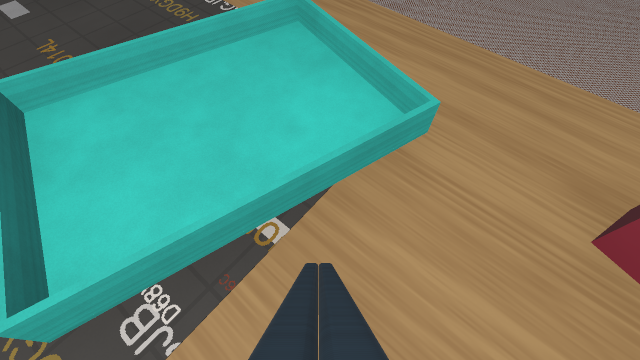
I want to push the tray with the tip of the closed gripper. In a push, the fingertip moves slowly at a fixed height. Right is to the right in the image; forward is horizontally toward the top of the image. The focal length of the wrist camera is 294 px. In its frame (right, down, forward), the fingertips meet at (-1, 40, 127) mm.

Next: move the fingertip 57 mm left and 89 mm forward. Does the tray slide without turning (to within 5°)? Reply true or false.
true
